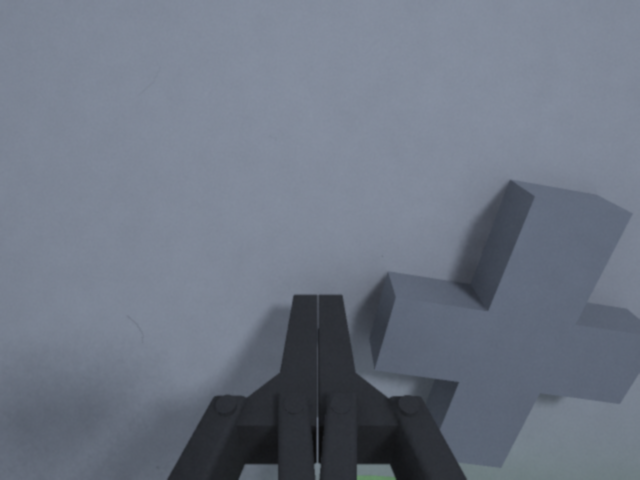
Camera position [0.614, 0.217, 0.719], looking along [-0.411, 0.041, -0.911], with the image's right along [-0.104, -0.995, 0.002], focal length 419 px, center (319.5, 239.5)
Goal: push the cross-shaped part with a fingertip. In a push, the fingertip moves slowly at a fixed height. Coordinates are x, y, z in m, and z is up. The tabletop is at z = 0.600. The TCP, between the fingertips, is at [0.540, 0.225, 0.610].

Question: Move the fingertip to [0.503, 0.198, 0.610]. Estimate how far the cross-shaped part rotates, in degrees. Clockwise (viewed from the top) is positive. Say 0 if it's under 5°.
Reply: -26

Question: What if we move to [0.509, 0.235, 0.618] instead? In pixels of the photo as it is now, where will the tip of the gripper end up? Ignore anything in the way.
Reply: [298, 408]

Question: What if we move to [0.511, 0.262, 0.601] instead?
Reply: [224, 375]
